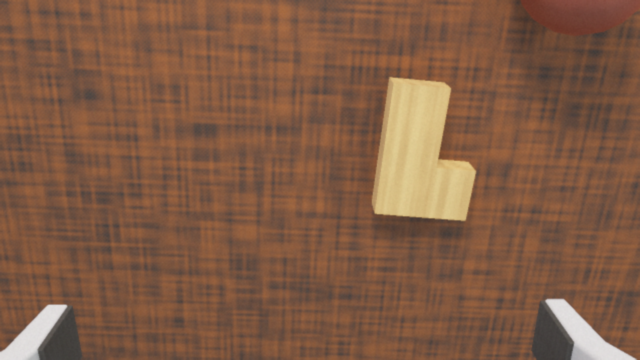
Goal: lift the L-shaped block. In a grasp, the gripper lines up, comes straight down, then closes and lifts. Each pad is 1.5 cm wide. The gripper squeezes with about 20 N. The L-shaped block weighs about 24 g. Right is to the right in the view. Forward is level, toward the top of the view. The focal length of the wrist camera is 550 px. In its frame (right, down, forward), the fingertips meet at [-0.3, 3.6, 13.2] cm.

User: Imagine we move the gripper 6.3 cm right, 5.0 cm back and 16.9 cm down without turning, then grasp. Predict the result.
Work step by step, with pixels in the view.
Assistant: Open fingertips: [322, 215] and [517, 214]
Their height above the table: 0.9 cm
Way in: clear.
The fingers overlap it by 0.6 cm from their tips.
Width at the pads: 5.0 cm
Once gripped, the pads press on it head-on.
Weight: about 24 g
Center of mass: [417, 158], 3.0 cm horizontally from the middle of where it's gripped
The pads can hold that.
Answer: It's held firmly, and lifts cleanly.

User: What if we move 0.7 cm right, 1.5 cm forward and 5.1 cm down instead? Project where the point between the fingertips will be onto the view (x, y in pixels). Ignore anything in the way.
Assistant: [328, 188]

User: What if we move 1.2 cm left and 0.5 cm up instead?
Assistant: [255, 342]
